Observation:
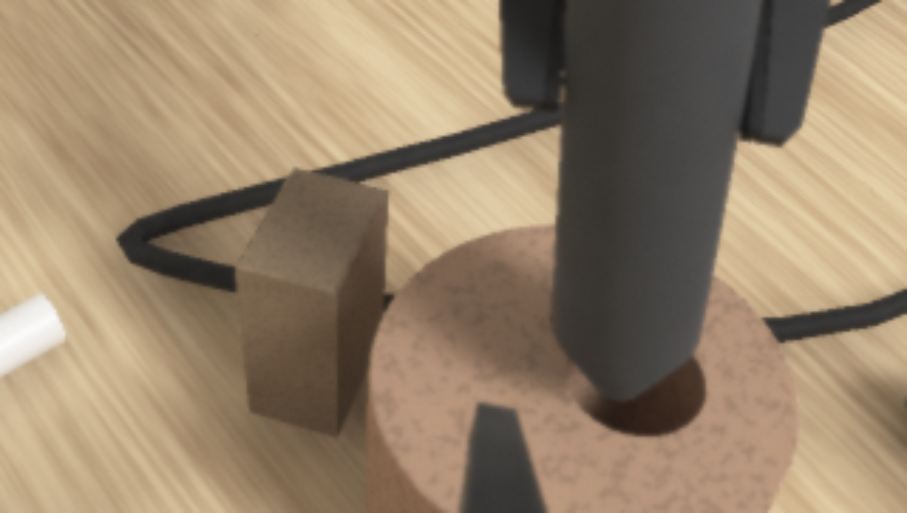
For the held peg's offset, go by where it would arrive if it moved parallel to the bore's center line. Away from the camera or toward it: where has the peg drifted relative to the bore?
Toward it

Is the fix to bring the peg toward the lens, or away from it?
Away from the lens, 4 mm.

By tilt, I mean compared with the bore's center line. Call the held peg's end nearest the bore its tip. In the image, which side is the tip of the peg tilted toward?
Right

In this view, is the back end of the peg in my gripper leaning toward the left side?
Yes

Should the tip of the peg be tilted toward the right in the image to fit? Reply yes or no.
no

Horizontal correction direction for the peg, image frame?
right
